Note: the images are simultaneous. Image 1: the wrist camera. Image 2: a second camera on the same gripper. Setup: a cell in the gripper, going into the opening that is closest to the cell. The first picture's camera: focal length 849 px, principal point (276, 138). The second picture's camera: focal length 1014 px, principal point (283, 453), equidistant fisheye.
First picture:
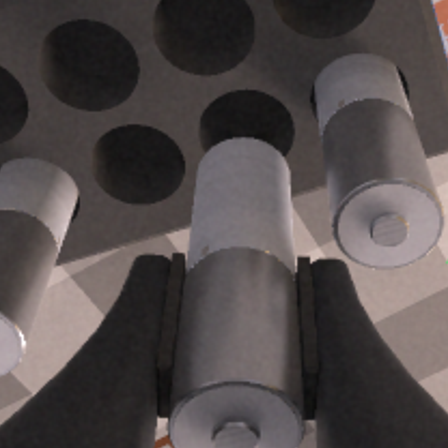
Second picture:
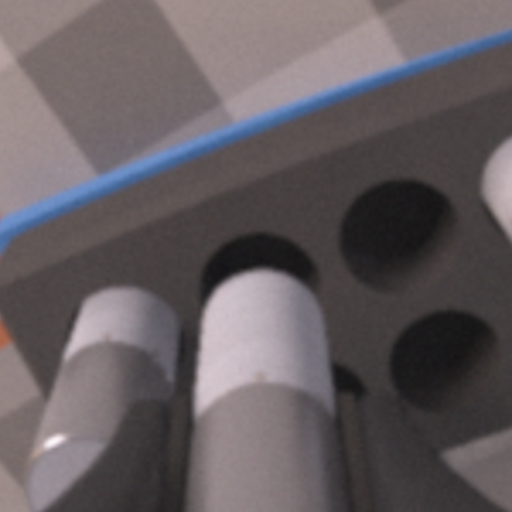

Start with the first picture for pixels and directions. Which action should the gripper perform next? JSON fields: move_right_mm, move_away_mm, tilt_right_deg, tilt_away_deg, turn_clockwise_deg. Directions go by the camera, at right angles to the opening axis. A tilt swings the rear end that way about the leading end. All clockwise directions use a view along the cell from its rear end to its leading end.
{"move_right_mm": 0.3, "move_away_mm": -0.7, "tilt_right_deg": 0, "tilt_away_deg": 0, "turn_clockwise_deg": 0}
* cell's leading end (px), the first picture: (243, 176)
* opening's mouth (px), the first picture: (246, 132)
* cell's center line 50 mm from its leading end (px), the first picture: (236, 431)
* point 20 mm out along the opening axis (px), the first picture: (244, 198)
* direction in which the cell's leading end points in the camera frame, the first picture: [-0.02, -0.49, 0.87]
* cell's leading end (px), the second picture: (263, 325)
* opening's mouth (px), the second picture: (260, 290)
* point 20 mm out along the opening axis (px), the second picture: (261, 357)
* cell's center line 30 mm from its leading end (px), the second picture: (265, 459)
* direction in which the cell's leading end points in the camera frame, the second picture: [-0.03, -0.53, 0.85]
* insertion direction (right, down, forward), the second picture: [-0.03, -0.53, 0.85]
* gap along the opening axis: 13 mm
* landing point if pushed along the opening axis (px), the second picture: (262, 284)
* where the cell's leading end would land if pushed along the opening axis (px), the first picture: (244, 136)

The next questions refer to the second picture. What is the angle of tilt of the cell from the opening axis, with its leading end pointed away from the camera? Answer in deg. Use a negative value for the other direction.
0

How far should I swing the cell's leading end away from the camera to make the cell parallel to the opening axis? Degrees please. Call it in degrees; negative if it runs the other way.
0
